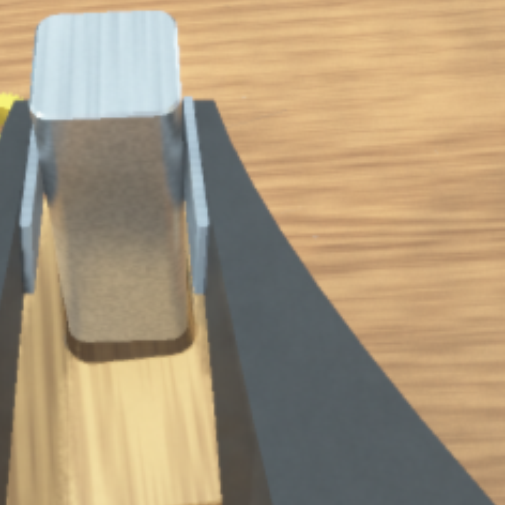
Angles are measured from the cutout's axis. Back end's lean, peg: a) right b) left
b
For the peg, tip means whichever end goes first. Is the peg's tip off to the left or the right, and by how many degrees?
The right, 3°
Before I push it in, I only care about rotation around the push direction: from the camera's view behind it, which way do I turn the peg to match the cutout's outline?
Counterclockwise
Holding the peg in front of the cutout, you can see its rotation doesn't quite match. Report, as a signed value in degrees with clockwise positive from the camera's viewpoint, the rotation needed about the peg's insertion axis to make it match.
-6 degrees
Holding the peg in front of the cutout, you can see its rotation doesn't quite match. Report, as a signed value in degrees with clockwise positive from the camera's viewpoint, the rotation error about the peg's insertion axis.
+6 degrees
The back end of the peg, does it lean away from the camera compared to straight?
Yes
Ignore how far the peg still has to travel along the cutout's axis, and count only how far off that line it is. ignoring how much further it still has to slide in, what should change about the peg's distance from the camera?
make it farther
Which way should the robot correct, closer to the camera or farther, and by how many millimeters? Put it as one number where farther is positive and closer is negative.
+1.9 mm
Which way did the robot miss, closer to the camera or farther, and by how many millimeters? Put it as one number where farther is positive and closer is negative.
-1.9 mm
